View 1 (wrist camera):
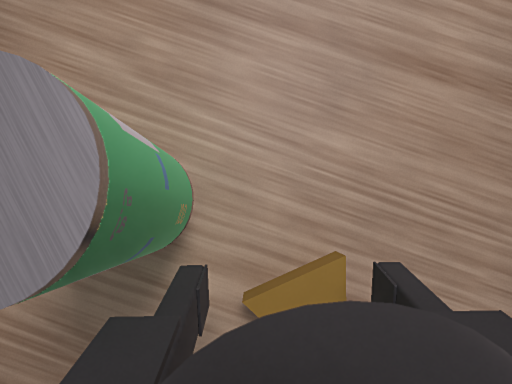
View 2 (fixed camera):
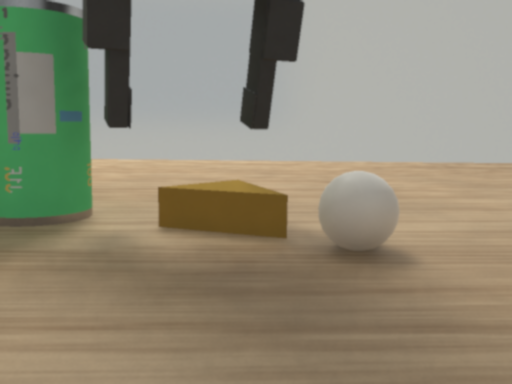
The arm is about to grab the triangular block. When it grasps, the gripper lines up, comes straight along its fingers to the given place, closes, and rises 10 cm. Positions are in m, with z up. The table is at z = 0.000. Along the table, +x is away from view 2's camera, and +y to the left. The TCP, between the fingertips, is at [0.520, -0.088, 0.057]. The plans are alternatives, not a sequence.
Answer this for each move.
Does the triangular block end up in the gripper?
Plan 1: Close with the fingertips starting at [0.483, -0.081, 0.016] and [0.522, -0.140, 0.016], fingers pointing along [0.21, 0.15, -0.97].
Yes
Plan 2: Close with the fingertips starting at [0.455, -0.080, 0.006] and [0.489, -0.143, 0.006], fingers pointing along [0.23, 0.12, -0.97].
Yes
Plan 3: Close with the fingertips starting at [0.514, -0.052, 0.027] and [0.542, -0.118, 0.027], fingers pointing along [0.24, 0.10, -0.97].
No
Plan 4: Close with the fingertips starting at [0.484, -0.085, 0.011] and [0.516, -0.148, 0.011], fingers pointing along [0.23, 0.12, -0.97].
Yes
